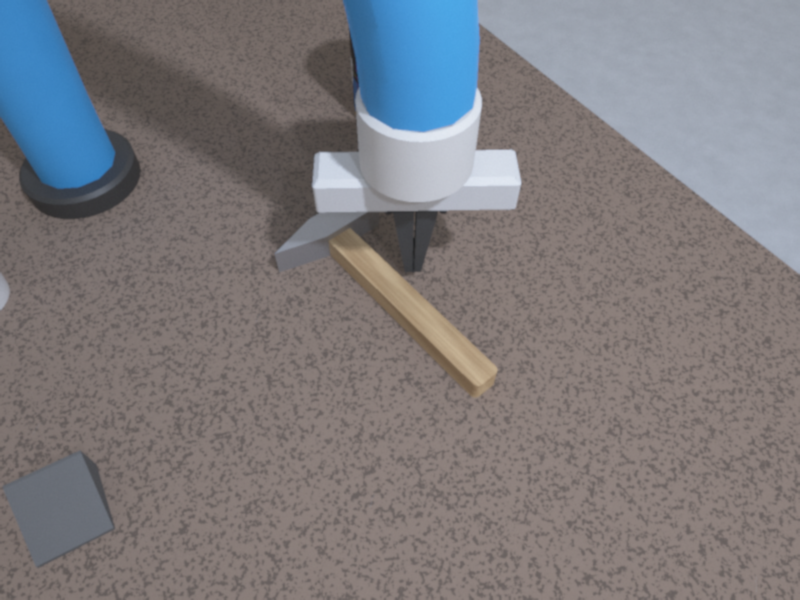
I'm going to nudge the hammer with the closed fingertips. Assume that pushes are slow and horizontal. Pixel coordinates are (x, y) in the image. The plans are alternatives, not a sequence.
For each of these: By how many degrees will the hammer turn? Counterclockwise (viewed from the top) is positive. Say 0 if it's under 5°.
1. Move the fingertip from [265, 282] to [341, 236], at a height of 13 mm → 0
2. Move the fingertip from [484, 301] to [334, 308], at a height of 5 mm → -44
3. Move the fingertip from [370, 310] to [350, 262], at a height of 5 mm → 17
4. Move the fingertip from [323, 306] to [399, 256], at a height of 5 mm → 41
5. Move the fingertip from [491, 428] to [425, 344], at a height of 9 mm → 0
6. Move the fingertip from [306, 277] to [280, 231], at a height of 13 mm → -32
